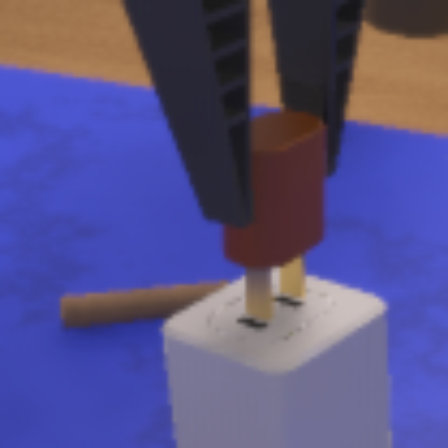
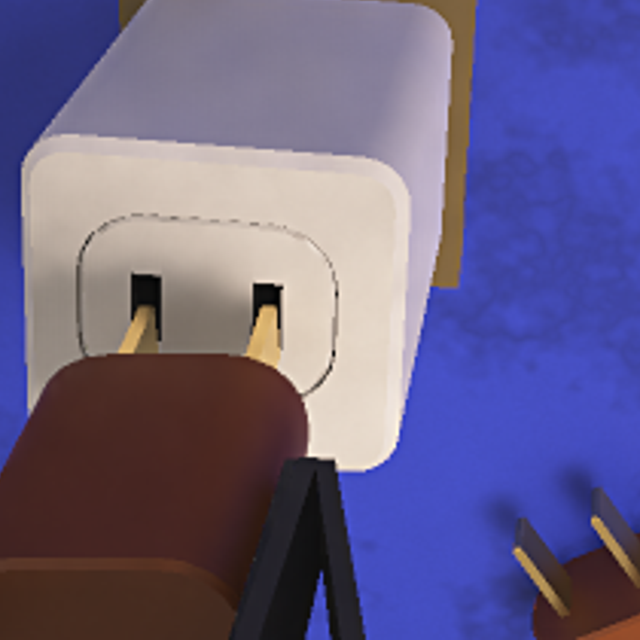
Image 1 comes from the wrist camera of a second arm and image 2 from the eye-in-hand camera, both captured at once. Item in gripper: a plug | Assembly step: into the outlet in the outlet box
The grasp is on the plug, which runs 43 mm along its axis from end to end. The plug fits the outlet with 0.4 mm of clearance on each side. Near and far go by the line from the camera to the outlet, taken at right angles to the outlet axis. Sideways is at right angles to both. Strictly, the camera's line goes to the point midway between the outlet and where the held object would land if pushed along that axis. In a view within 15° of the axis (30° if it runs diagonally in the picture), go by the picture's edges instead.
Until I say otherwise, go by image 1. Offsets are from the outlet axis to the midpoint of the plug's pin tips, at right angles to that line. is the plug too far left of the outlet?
no
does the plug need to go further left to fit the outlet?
yes
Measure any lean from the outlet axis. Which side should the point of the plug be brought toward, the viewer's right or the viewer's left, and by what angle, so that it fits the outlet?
The viewer's right, 2.4°
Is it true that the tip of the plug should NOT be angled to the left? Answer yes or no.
yes
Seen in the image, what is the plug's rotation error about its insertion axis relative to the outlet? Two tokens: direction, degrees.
anticlockwise 4.5
